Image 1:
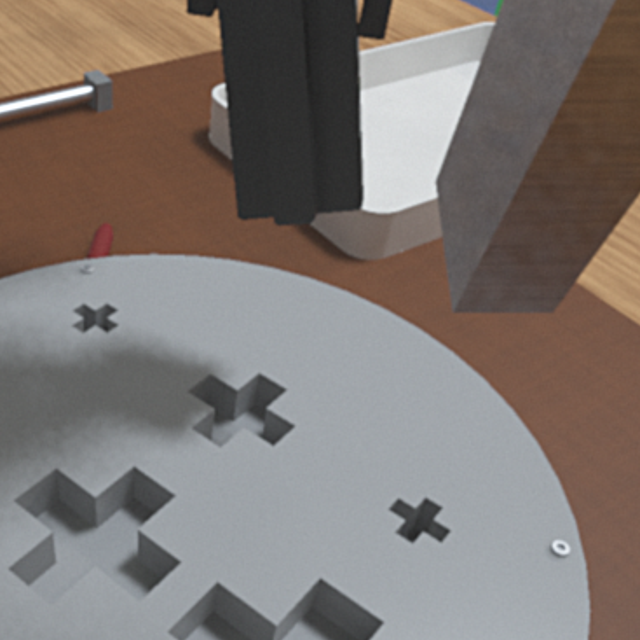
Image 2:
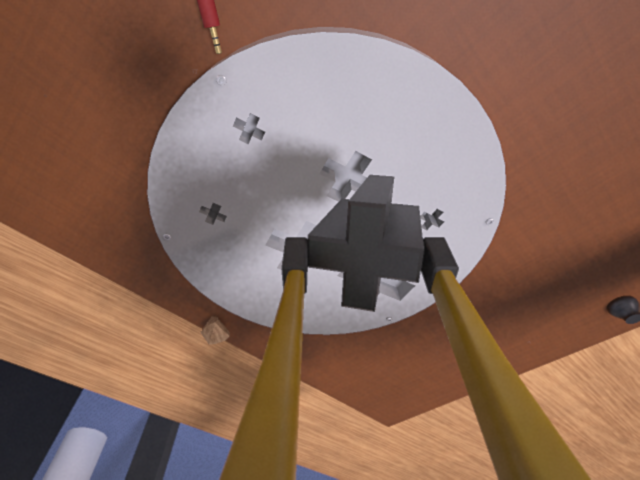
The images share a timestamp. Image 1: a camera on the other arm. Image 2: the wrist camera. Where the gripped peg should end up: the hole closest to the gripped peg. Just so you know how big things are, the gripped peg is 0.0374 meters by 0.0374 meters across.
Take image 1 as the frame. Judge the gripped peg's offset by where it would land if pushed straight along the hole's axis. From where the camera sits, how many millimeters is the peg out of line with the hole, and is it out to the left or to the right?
10 mm, to the right
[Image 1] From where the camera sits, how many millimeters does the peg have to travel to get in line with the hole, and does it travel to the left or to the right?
10 mm, to the left
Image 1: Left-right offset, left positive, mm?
-10 mm
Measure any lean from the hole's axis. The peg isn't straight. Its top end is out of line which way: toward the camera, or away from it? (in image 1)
away
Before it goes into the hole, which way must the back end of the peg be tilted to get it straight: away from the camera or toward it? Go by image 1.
The back end must be tilted 21° toward the camera.
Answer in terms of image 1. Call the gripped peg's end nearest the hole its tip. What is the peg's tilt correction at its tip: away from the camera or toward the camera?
The tip needs 21° away from the camera.
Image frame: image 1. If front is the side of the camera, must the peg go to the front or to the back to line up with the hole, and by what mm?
To the front, 18 mm.
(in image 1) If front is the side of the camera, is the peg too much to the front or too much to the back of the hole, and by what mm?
Too much to the back, 18 mm.
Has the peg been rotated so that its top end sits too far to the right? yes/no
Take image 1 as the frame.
no
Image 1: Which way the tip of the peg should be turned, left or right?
It should be turned to the left.
